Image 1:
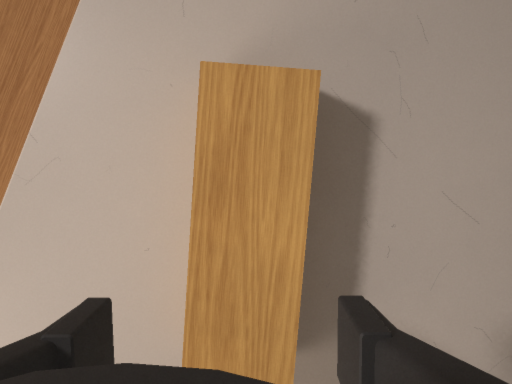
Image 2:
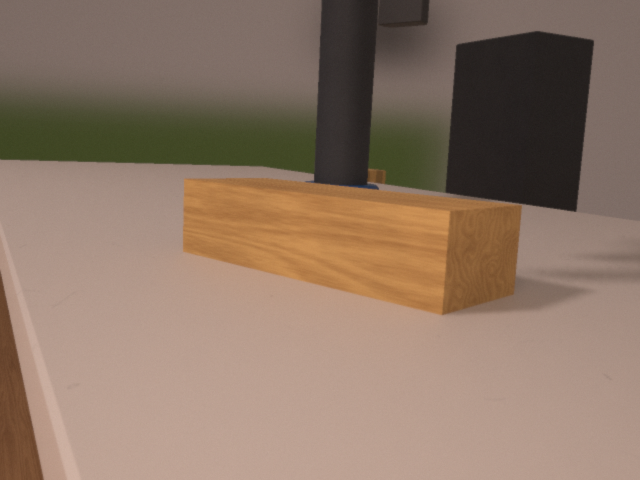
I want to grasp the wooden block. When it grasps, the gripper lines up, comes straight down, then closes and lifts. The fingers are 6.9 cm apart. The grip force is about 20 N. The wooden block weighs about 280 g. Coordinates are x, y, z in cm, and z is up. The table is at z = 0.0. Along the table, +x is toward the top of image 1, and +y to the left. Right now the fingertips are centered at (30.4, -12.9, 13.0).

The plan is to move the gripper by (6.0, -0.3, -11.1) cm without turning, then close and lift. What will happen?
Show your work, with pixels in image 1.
Open fingertips: (186, 150) and (304, 149)
Their height above the table: 1.9 cm
Way in: a finger hits the wooden block at (311, 172).
Answer: A finger hits the wooden block on the way in.

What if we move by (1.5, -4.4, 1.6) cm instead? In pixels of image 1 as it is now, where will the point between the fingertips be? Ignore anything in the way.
(387, 313)

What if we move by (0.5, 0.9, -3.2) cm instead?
(210, 287)

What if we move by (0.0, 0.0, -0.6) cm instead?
(227, 329)

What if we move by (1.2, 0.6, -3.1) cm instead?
(215, 271)

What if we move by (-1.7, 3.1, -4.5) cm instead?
(162, 326)

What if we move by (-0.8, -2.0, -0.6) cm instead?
(286, 353)

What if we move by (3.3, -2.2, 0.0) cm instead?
(297, 231)

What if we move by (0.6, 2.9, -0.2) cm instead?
(132, 317)
